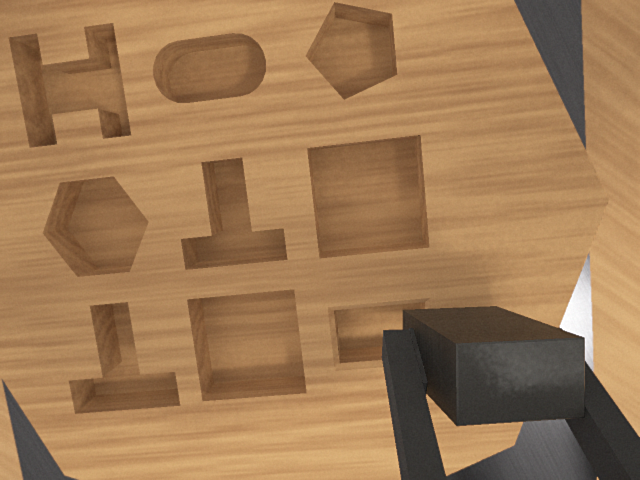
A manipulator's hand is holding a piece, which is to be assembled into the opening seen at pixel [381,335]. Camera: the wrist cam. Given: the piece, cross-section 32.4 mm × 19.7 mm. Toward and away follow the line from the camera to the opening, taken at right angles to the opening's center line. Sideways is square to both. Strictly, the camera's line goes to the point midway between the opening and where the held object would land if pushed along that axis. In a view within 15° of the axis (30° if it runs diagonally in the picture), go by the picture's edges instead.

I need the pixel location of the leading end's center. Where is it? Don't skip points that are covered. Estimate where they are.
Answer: (449, 336)
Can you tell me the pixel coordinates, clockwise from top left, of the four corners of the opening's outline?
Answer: (333, 312), (425, 303), (430, 358), (339, 365)
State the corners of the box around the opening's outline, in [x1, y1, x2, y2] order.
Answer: [333, 303, 430, 365]
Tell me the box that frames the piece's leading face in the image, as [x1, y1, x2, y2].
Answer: [403, 307, 494, 367]
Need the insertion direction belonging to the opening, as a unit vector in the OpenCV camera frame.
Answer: [0.06, -0.14, 0.99]
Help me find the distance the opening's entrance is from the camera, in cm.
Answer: 17.5 cm
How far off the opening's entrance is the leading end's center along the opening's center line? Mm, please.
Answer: 12.3 mm
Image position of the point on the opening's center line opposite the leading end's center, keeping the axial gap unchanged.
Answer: (384, 347)
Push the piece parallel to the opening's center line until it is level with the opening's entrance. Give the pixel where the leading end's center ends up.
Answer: (442, 325)
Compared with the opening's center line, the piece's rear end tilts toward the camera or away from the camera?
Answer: toward
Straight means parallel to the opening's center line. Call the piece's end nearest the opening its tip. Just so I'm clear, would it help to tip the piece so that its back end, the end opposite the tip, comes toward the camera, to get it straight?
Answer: No
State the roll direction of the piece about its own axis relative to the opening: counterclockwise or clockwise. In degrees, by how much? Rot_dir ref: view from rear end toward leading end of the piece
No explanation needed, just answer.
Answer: clockwise, 5°
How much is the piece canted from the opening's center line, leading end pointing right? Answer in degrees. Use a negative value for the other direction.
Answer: -11
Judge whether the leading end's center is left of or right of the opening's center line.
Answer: right
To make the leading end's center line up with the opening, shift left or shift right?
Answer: left
